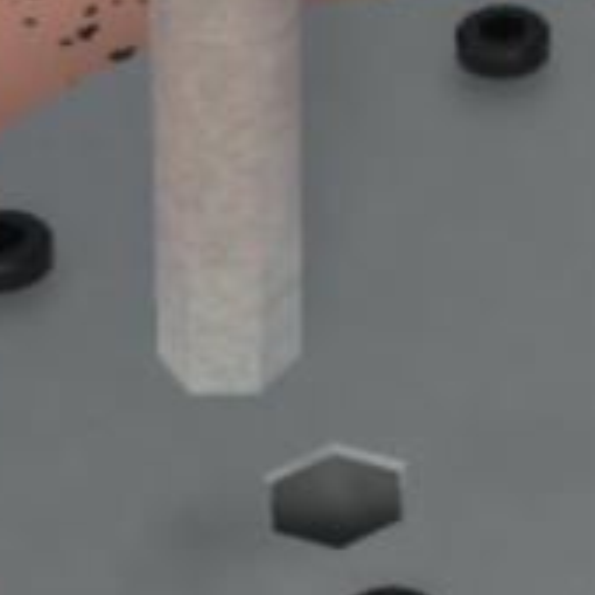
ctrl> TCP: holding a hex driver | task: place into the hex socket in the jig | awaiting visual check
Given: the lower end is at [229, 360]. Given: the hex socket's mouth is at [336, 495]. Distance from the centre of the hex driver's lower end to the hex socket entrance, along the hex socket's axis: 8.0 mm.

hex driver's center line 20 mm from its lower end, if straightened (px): [210, 84]
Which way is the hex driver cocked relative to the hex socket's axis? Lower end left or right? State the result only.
left
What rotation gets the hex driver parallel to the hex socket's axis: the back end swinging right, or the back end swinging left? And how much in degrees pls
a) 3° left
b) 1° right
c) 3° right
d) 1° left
a
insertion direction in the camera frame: [-0.05, 0.87, 0.49]
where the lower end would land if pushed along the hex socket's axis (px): [236, 464]
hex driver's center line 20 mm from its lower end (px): [226, 83]
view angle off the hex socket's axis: 50°
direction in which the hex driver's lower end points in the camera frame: [-0.09, 0.87, 0.48]
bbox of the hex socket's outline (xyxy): [270, 450, 402, 542]
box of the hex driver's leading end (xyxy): [171, 327, 287, 394]
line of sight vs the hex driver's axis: 51°
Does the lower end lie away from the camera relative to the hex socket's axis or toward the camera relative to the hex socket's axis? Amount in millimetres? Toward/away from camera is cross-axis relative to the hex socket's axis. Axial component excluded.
away, 3.7 mm
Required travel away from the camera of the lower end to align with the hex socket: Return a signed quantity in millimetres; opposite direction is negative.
-3.7
